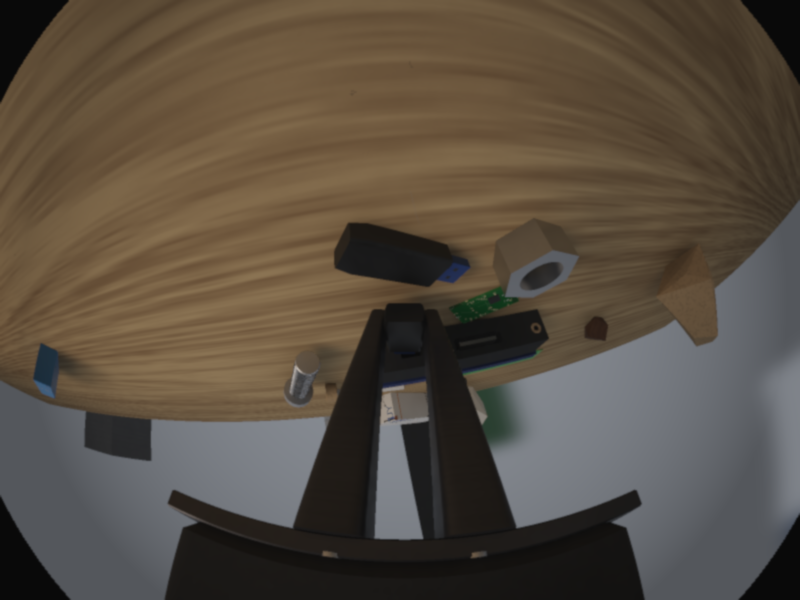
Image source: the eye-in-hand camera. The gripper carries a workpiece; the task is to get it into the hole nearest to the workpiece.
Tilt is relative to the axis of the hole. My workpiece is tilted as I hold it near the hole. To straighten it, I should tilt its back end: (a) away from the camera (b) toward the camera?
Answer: a
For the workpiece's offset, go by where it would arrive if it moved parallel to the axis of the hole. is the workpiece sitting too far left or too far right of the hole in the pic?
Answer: too far left
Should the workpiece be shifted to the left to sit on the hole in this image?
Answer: No
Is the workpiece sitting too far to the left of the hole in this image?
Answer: Yes
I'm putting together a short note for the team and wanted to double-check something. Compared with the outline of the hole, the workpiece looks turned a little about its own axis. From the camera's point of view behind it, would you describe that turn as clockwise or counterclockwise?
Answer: Clockwise
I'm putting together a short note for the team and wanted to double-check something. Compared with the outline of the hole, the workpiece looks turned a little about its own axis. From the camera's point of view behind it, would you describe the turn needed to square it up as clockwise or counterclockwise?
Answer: Counterclockwise
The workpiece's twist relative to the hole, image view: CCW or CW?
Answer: CW
